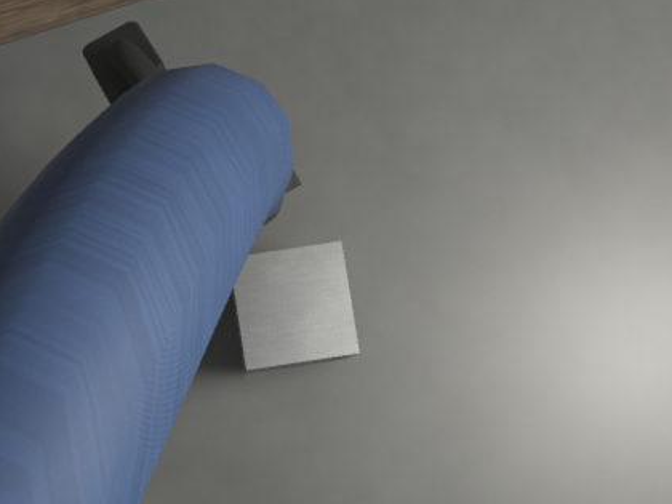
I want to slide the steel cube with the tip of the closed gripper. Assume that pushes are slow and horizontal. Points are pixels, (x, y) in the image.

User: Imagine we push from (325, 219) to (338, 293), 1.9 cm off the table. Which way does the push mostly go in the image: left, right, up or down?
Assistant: down

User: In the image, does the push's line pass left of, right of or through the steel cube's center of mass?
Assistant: Right of it

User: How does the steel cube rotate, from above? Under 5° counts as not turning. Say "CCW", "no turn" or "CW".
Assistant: CW
